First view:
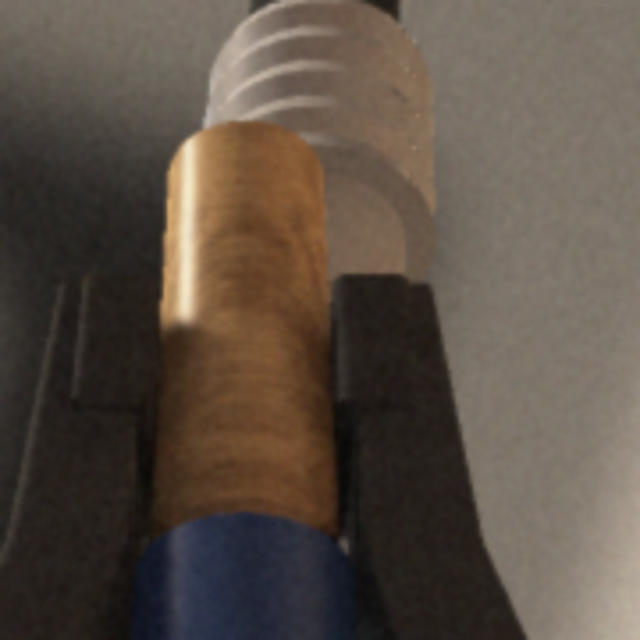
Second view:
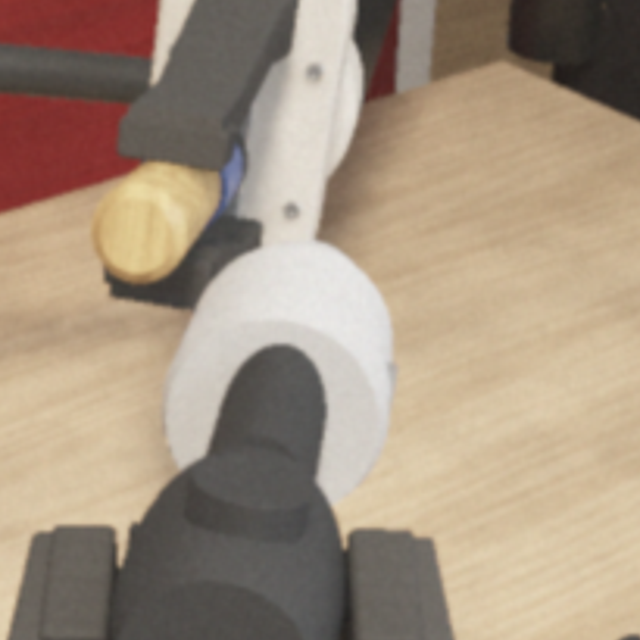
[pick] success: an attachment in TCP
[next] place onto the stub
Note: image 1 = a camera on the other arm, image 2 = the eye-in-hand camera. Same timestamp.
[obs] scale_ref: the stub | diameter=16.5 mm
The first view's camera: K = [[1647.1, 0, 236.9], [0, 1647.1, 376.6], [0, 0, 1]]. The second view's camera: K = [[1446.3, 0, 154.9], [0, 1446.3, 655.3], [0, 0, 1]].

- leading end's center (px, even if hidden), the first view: [307, 351]
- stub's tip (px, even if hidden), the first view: [246, 169]
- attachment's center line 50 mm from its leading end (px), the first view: [320, 100]
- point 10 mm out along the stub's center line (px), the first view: [246, 111]
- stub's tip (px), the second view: [136, 235]
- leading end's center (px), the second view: [299, 309]
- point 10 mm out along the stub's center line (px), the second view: [125, 247]
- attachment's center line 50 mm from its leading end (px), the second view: [274, 412]
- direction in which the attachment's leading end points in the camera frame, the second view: [0.15, -0.49, 0.86]
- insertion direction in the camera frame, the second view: [0.16, -0.44, 0.88]
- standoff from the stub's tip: 0.8 mm
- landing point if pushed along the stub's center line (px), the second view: [299, 308]
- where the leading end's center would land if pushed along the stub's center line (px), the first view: [307, 356]
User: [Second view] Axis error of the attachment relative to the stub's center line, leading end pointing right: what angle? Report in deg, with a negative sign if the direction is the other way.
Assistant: 0
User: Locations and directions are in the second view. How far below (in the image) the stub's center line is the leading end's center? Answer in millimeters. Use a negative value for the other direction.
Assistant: +11.2
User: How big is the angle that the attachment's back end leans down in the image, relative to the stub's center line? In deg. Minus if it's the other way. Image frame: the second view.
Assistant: +3
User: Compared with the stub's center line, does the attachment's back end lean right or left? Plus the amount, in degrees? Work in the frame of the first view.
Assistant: right, 3°
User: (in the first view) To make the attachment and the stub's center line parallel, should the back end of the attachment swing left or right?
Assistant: left
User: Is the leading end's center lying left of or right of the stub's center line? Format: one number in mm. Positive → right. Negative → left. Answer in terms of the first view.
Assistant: +6.7
